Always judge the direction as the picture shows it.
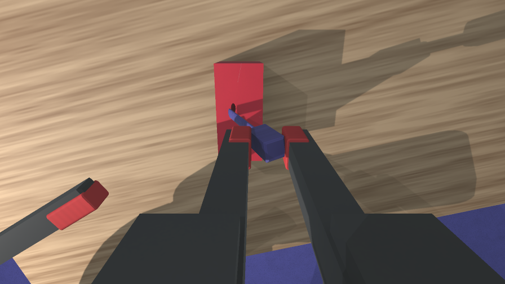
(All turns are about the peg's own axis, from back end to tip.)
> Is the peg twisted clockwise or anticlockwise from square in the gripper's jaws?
Anticlockwise
